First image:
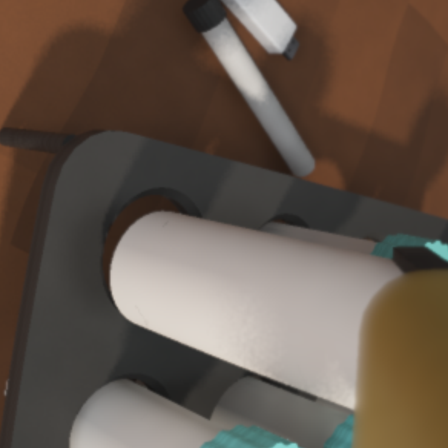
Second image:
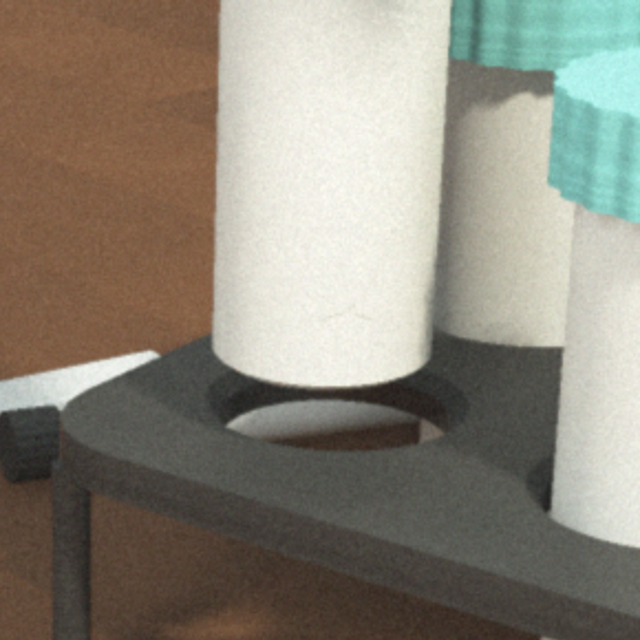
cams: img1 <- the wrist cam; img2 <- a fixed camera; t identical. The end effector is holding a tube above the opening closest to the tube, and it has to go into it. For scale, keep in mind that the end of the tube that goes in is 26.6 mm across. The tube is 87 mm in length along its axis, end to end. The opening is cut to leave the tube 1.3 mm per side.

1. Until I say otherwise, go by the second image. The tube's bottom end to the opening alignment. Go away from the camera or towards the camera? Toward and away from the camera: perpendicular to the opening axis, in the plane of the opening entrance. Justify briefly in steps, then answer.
The second image: tip at (321,354), opening at (336,401)
The first image: tip at (155,268), opening at (157,255)
Let g be the gap along the axis, d the offset away from the second image's camera, and s the offset to the right in the second image
s ≈ -2.1 mm
In the second image it looks 5.6 mm out along the axis: 0.93 g + 0.36 d = 5.6
In the first image it looks 3.0 mm across the axis (down is positive): -0.64 d + 0.76 s = 3.0
Solving: g = 8.8 mm, d = -7.2 mm
So: away
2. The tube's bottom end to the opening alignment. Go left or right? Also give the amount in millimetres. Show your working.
Tip at (321,354), opening at (336,401)
Gap along the axis ≈ 8.8 mm
Pushed straight in, it lands at (318,421)
Its miss has a component of 16.8 px left
Scale that way ≈ 8.06 px/mm
Offset = 16.8 / 8.06 = 2.1 mm
So: right, 2.1 mm
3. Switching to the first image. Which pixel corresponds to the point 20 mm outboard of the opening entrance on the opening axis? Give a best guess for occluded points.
(213,271)
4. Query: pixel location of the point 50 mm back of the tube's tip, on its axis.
(329,321)
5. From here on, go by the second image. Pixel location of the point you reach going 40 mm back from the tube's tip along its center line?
(333,31)
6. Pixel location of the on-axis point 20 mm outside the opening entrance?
(342,249)
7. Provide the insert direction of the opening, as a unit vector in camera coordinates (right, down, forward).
[0.00, 0.91, 0.41]
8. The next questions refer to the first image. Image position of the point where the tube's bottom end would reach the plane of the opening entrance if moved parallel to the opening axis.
(132,261)
